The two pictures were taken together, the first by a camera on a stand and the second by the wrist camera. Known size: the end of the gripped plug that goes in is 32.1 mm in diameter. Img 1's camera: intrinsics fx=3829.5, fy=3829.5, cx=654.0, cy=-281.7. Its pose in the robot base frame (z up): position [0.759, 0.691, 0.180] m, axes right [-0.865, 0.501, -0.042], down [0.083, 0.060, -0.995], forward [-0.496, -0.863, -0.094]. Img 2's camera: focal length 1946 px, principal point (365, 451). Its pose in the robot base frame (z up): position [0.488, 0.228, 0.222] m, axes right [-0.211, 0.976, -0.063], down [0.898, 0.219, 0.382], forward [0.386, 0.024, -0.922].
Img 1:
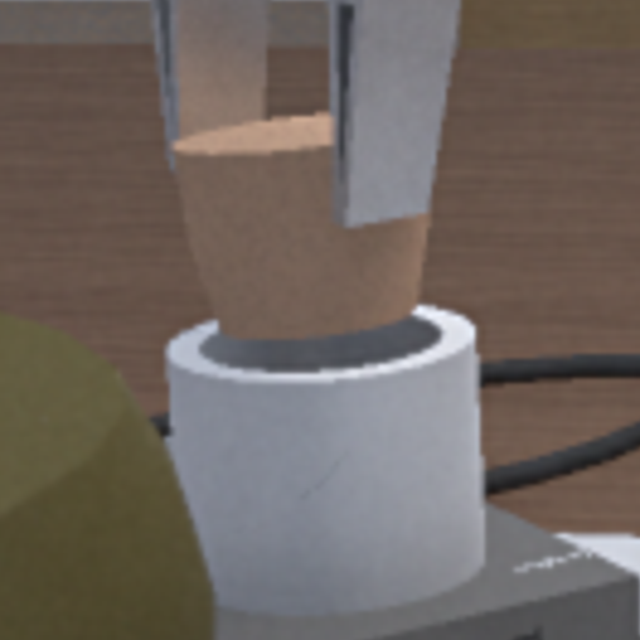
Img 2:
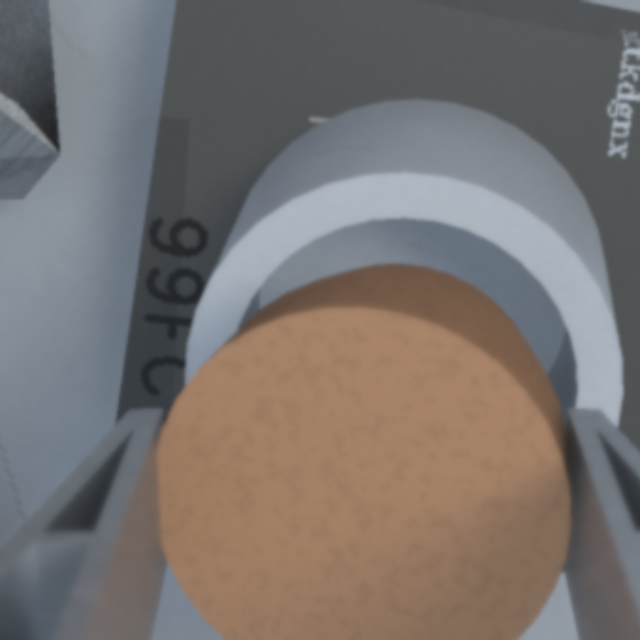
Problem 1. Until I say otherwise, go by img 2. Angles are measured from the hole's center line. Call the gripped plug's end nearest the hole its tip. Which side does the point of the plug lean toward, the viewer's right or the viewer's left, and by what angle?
The viewer's right, 5°
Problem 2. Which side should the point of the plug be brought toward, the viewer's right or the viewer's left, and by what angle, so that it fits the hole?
The viewer's left, 5°
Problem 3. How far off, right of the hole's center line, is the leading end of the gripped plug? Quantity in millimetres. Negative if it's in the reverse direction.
-0.1
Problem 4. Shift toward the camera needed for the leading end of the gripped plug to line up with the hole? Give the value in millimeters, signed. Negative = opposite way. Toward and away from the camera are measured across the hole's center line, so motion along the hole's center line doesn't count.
0.2
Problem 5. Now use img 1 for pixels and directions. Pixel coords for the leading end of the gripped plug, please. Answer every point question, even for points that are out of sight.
(318, 319)
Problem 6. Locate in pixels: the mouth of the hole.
(321, 340)
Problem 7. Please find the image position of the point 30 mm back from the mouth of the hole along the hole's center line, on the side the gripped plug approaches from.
(310, 117)
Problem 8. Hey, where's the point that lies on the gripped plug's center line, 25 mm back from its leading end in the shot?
(300, 132)
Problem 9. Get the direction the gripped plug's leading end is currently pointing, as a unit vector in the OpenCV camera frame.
[0.10, 0.99, 0.03]
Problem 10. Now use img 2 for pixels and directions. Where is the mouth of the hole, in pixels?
(402, 386)
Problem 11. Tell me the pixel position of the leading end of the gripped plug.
(399, 399)
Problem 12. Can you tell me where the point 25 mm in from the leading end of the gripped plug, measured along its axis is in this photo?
(358, 508)
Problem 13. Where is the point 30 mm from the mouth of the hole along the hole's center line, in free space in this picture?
(385, 520)
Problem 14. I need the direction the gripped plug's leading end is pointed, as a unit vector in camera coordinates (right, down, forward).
[0.15, -0.37, 0.92]
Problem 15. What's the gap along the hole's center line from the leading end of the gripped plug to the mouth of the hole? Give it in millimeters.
2.9 mm
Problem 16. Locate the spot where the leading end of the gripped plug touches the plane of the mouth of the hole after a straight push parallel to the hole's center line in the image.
(401, 388)
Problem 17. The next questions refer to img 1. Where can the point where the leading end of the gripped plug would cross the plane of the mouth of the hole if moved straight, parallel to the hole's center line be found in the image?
(319, 340)
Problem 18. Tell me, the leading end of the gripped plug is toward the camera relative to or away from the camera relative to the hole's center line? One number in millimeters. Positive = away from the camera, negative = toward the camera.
0.0
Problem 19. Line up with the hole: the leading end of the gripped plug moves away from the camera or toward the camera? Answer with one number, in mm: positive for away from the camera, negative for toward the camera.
0.0
